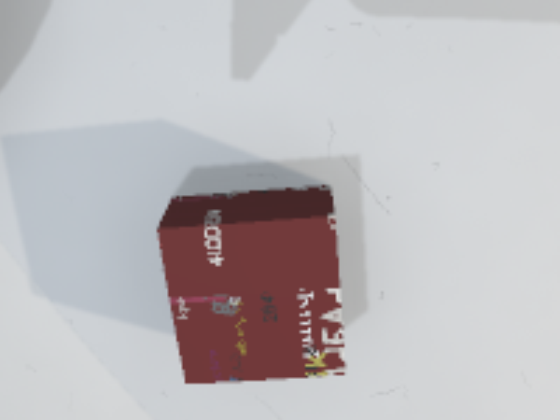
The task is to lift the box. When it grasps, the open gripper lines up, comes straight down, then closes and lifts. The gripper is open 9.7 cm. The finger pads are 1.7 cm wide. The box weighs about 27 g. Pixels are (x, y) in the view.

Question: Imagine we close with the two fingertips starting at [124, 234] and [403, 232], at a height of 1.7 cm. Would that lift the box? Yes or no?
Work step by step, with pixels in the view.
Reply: Way in: clear.
The fingers overlap it by 1.3 cm from their tips.
Width at the pads: 5.8 cm
Once gripped, the pads press on it head-on.
Weight: about 27 g
Center of mass: [257, 285], 2.2 cm horizontally from the middle of where it's gripped
The pads can hold that.
Answer: Yes
